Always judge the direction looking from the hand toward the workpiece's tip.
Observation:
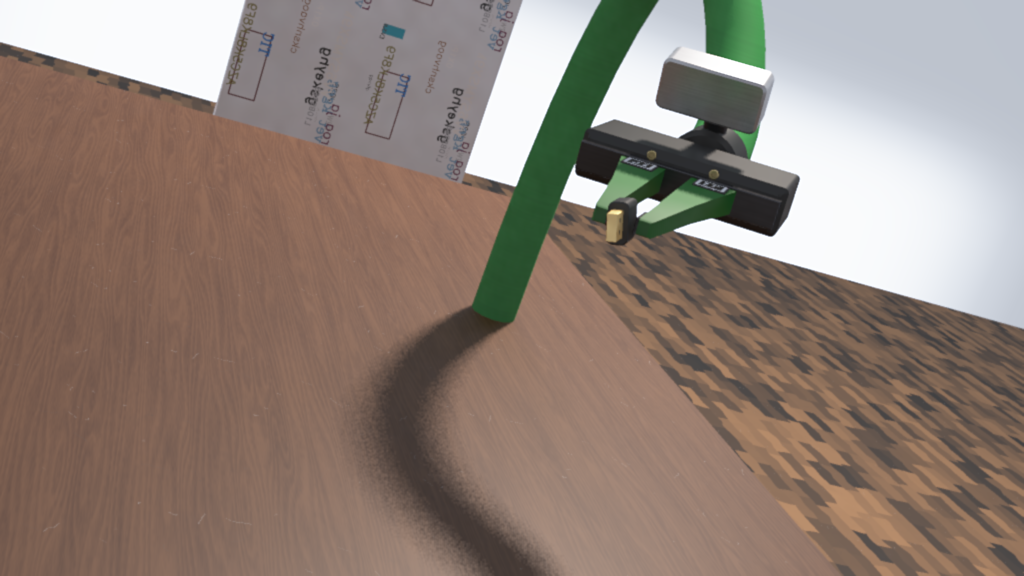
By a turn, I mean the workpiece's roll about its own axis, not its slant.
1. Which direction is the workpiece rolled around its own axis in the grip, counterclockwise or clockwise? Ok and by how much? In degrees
Clockwise, 13°
